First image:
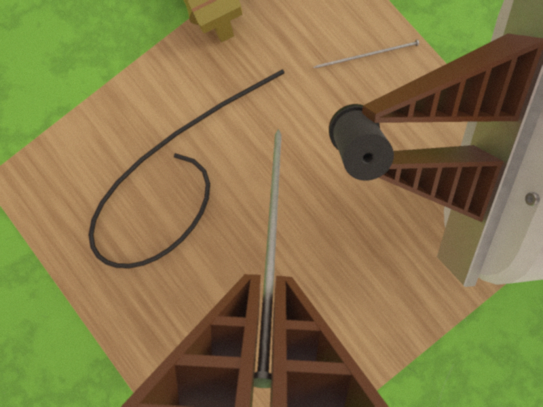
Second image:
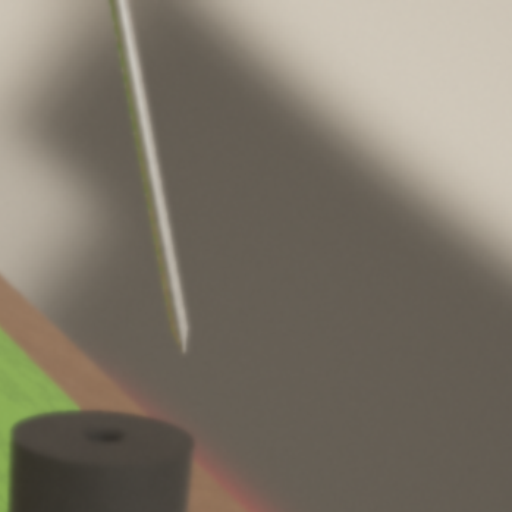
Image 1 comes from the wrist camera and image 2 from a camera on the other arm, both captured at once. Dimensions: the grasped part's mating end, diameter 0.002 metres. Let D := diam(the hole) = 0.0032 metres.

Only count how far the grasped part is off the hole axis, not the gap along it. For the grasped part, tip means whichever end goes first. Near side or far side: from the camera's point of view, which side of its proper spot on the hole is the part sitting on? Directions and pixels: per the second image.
Far side
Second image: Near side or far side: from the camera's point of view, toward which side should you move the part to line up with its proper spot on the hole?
Near side
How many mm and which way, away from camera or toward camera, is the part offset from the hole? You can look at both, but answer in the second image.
28.2 mm away from the camera.
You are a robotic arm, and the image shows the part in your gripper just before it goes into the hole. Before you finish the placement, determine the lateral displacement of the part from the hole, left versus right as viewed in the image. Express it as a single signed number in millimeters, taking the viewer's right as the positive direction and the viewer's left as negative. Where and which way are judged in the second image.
+7.2 mm
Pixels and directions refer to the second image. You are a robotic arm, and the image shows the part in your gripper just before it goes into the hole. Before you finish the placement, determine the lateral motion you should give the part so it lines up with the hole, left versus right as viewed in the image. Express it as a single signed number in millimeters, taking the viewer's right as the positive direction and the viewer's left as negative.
-7.2 mm
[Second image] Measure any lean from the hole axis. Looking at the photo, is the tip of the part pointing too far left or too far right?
It's pointing too far right.
